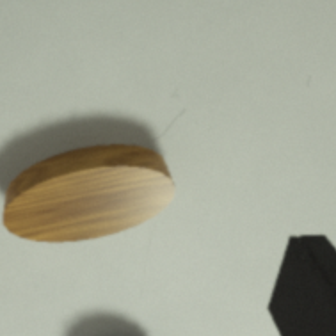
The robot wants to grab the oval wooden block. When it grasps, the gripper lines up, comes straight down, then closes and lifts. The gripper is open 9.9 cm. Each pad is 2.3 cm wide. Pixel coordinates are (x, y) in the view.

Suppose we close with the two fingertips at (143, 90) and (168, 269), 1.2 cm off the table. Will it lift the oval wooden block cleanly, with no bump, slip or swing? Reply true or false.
true
